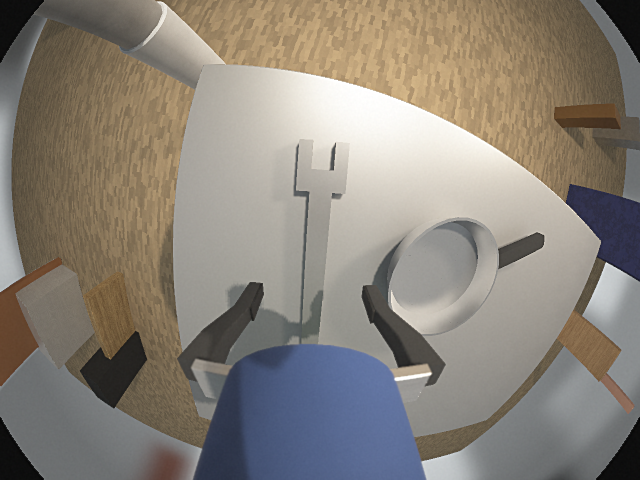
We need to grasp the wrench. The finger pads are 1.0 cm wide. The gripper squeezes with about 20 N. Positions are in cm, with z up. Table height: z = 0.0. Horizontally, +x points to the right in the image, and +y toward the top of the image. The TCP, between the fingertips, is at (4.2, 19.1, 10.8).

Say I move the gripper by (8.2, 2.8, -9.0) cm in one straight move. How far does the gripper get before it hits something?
About 10.0 cm
